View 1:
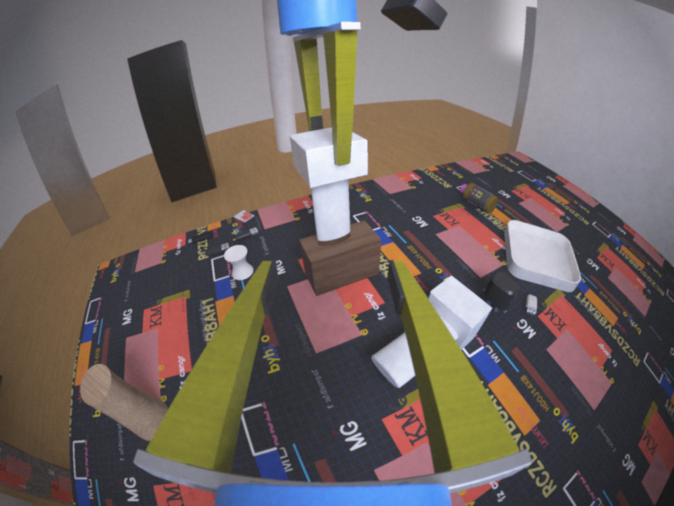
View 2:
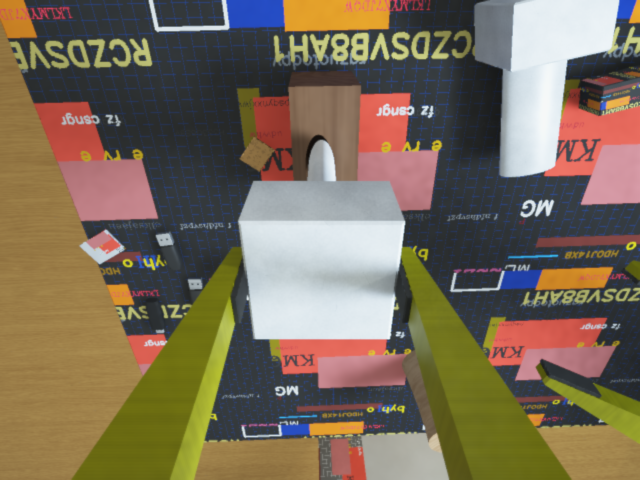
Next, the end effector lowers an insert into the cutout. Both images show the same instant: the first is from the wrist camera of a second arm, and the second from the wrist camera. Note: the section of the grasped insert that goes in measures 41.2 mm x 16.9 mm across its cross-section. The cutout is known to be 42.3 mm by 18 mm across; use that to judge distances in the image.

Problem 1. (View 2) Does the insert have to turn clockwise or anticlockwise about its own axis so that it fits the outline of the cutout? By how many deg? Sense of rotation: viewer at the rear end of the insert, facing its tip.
1 deg anticlockwise
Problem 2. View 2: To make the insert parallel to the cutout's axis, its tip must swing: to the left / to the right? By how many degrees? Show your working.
Tip at (321, 170)
50 mm back along its center line: (321, 205)
If it were straight, that would be at (324, 205)
The difference has a component of 3.0 px to the left
At about 1.86 px/mm, that's 3.0 / 1.86 = 1.6 mm
Its rear end leans asin(1.6 / 50) = 2° that way, so its tip points to the right
Answer: 2 deg left
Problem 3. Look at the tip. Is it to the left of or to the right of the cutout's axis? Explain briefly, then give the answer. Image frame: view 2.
Tip at (321, 170), cutout at (318, 165)
Gap along the axis ≈ 7.0 mm
Pushed straight in, it lands at (321, 166)
Its miss has a component of 2.2 px to the right
Scale that way ≈ 1.5 px/mm
Offset = 2.2 / 1.5 = 1.5 mm
Answer: right
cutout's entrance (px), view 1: (334, 239)
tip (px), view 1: (334, 235)
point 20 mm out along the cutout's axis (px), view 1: (333, 225)
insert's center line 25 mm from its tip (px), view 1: (332, 217)
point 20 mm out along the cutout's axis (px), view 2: (319, 177)
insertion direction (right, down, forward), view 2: [-0.03, -0.52, 0.86]
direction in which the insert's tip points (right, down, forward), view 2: [0.00, -0.52, 0.85]
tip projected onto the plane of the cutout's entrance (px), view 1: (334, 239)
